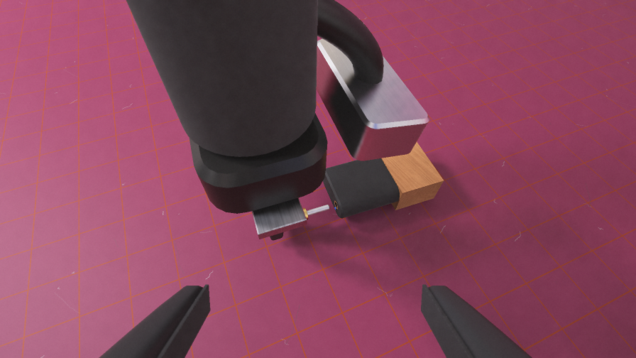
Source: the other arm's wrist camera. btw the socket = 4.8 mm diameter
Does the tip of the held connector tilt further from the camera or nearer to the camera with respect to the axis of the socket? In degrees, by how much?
Hard to tell from this view: somewhere between 21.0 degrees nearer and 21.0 degrees further. A closer look or another angle would help.
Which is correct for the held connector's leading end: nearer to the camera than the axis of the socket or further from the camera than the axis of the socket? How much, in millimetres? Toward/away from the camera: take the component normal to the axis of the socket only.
Hard to tell from this view: somewhere between 12.0 mm nearer and 2.0 mm further. I'd look again from closer, or from another side.
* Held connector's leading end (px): (329, 206)
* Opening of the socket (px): (336, 204)
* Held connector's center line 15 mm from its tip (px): (310, 212)
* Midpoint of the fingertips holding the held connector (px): (273, 225)
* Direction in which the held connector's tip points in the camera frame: [0.94, -0.26, 0.20]
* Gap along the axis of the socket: 5.7 mm
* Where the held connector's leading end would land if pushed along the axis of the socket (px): (336, 204)
